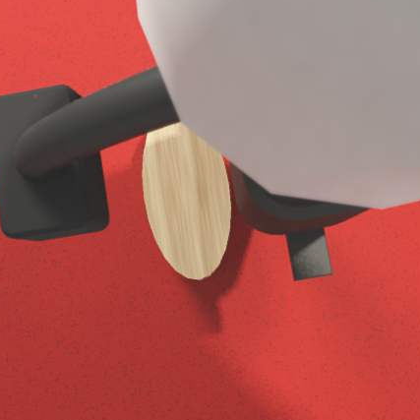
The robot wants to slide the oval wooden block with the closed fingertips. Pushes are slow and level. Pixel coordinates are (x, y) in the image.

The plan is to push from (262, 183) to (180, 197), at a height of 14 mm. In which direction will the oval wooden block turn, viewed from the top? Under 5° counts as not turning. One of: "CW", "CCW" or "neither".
neither
